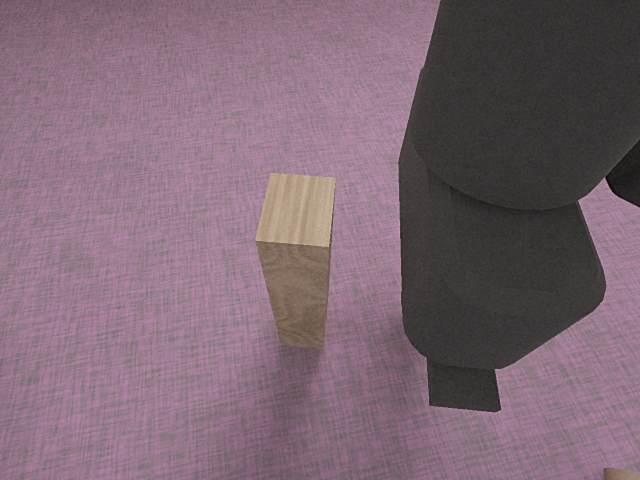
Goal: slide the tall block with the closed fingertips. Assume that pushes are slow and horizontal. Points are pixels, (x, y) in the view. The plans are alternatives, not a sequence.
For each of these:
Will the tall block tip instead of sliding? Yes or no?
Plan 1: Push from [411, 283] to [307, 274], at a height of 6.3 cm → Yes
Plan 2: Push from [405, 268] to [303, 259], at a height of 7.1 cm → Yes
